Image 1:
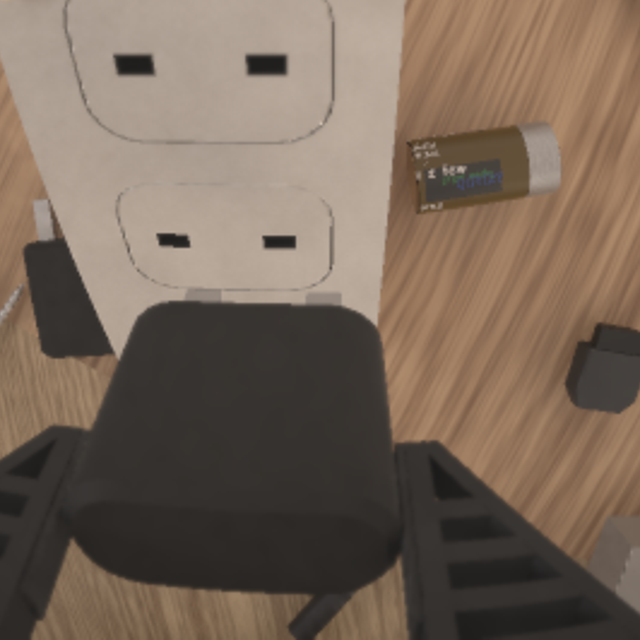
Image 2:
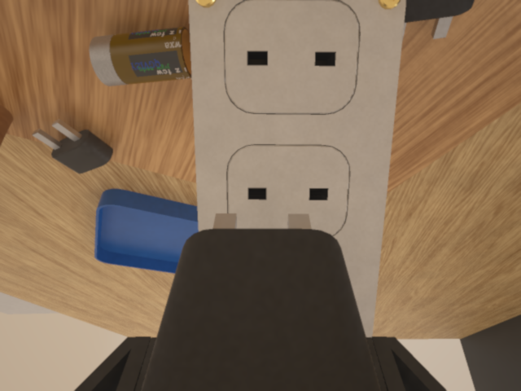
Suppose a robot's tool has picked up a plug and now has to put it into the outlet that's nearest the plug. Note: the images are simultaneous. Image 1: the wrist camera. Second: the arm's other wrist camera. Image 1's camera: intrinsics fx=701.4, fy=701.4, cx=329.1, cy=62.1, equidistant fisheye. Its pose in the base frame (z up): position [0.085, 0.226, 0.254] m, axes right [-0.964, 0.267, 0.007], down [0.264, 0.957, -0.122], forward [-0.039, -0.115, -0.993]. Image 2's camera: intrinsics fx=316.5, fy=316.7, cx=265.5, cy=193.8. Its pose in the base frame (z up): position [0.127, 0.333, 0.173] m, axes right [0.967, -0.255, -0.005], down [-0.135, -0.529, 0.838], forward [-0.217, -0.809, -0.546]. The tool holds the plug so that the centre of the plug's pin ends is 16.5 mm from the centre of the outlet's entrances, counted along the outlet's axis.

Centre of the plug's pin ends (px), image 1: (264, 298)
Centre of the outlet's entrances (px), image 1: (226, 242)
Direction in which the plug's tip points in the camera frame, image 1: [0.00, -0.25, 0.97]
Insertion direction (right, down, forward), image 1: [-0.01, -0.59, 0.81]
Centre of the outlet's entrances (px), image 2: (287, 194)
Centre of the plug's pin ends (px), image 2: (262, 217)
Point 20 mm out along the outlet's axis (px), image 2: (292, 209)
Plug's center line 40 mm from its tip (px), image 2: (261, 341)
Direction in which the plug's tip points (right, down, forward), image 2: [-0.01, -0.58, 0.82]
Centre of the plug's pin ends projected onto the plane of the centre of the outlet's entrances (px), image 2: (262, 203)
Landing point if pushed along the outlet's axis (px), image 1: (268, 231)

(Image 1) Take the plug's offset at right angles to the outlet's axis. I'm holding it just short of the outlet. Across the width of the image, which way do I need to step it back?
To the left.

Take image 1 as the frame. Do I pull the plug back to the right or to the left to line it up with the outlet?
left

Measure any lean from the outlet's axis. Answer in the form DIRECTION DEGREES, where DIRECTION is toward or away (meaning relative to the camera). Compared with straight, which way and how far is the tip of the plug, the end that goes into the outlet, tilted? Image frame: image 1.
away 21

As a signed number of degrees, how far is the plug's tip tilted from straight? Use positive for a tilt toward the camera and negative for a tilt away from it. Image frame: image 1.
-21°

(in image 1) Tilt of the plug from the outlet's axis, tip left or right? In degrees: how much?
Right, 3 degrees

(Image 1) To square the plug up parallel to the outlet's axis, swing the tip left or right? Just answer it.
Left

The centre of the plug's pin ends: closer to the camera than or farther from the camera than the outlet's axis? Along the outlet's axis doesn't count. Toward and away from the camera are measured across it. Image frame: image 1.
Closer

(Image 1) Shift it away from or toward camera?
Away

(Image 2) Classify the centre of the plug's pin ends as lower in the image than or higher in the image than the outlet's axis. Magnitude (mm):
Lower, 3.5 mm

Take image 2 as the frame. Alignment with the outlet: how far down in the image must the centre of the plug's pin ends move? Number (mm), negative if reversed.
-3.5
